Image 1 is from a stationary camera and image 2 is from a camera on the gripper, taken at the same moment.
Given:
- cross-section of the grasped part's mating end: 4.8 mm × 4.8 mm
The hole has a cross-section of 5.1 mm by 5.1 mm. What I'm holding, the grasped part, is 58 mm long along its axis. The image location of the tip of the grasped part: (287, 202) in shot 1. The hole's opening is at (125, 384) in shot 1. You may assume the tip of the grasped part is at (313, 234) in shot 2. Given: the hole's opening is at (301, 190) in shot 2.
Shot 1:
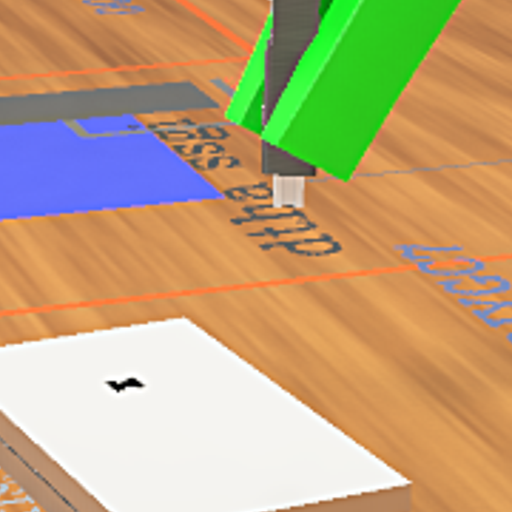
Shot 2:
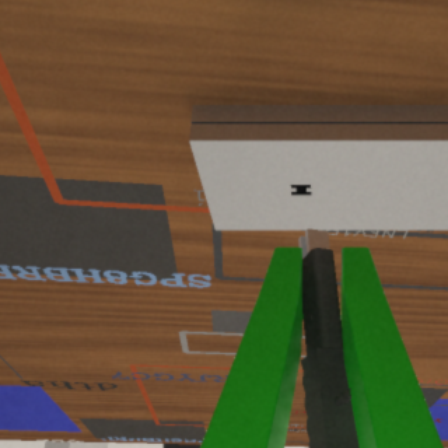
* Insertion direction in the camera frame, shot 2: [0.00, -0.91, 0.41]
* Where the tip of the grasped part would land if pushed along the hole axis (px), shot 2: (313, 125)

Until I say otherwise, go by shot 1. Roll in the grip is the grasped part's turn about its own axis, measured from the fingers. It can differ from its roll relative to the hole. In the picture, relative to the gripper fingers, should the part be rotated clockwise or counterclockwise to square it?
It should be rotated counterclockwise.

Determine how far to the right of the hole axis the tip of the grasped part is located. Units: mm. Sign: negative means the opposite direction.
27
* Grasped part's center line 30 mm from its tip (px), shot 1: (294, 24)

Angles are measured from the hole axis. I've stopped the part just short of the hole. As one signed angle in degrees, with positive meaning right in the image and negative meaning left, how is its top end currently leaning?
2°

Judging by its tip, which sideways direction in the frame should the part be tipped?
Right

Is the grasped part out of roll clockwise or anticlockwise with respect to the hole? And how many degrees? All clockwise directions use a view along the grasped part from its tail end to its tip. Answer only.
Clockwise, 25°

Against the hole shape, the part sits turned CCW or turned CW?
CW
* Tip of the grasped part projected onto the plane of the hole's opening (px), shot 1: (288, 365)

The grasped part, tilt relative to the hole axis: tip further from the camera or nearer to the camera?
Further

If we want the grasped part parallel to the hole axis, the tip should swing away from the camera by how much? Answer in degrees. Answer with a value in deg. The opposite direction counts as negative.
-5
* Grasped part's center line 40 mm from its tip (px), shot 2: (332, 421)
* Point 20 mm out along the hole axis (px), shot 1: (121, 267)
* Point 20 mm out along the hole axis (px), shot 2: (300, 257)
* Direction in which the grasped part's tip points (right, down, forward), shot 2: [-0.10, -0.91, 0.41]

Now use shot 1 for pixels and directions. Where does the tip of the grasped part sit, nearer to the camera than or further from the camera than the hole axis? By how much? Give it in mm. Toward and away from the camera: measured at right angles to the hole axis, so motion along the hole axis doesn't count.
Further, 8 mm

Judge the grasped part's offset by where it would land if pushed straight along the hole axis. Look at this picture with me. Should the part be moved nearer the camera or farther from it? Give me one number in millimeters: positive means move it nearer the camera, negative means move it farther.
+8 mm
